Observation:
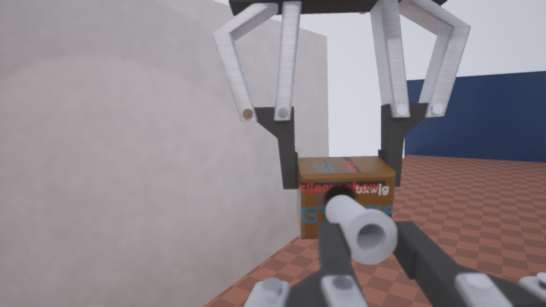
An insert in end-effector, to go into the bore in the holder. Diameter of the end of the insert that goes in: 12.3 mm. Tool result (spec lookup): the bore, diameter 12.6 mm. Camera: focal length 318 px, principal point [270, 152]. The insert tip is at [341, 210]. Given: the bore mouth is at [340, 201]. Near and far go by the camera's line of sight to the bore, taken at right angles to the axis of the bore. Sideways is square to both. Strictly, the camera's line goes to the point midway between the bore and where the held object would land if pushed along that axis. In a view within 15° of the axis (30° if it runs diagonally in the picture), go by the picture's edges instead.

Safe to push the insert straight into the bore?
Not yet. Tilt the insert's rear end 9.6 deg left and 5.2 deg farther from the camera, pivoting on its tip. Shift the insert 2 mm right. Then slide it straight in.
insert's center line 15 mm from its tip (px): [355, 223]
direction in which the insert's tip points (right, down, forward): [-0.10, -0.11, 0.99]
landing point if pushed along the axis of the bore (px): [337, 203]
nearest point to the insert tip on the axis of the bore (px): [344, 208]
